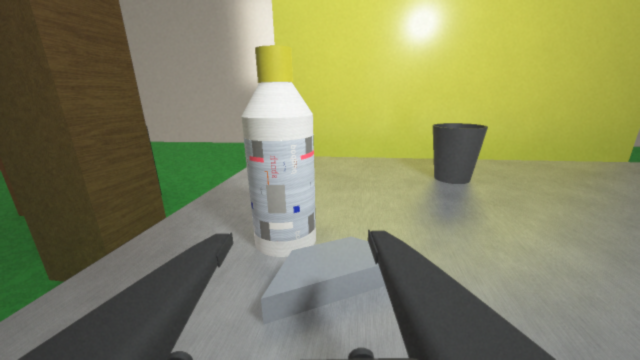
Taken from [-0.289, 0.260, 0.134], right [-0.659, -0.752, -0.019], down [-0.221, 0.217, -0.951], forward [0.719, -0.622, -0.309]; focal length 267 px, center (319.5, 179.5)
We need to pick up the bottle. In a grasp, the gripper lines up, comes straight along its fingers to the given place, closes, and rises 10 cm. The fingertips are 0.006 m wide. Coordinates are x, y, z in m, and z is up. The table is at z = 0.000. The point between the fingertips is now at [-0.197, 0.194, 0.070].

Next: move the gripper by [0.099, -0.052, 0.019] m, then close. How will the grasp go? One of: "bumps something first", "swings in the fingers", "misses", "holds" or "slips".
holds

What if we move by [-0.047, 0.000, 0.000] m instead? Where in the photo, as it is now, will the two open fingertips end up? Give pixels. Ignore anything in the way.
[290, 288] and [474, 285]

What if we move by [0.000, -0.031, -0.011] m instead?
[288, 235] and [402, 233]

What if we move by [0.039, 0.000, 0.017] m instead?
[200, 184] and [314, 182]

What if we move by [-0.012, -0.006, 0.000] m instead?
[256, 243] and [396, 240]
